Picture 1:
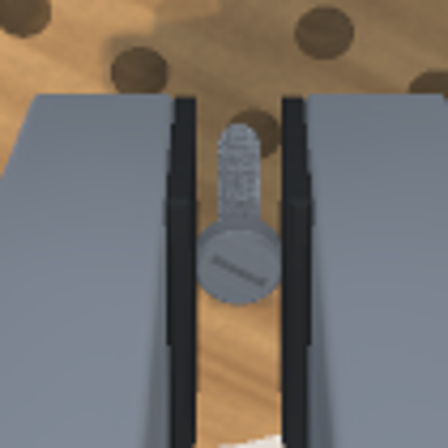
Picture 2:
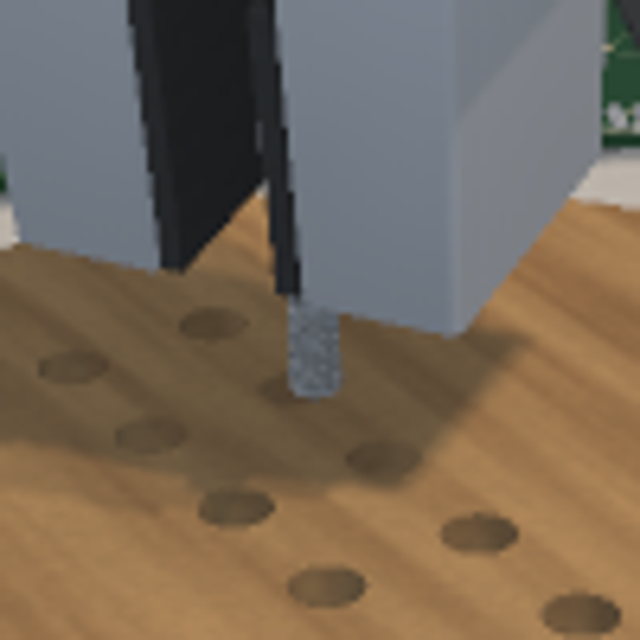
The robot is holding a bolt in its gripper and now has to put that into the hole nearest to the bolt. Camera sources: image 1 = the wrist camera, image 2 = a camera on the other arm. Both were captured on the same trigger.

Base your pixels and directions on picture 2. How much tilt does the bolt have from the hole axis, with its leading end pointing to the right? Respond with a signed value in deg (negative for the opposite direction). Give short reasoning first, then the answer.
Leading end at [315, 386]
10 mm back along its center line: [311, 227]
If it were straight, that would be at [311, 227]
The difference has a component of 0.0 px to the left
At about 18.23 px/mm, that's 0.0 / 18.23 = 0.0 mm
Its back end leans asin(0.0 / 10) = 0° that way
Answer: 0
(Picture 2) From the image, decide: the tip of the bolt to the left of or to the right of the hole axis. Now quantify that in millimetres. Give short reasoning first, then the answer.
Leading end at [315, 386], hole at [295, 389]
Gap along the axis ≈ 0.1 mm
Pushed straight in, it lands at [315, 389]
Its miss has a component of 20.2 px to the right
Scale that way ≈ 17.69 px/mm
Offset = 20.2 / 17.69 = 1.1 mm
Answer: 1.1 mm right
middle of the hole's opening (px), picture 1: [253, 134]
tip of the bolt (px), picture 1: [238, 141]
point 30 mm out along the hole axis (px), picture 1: [256, 382]
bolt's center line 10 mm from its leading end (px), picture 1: [238, 213]
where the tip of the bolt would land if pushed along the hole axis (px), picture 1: [238, 140]
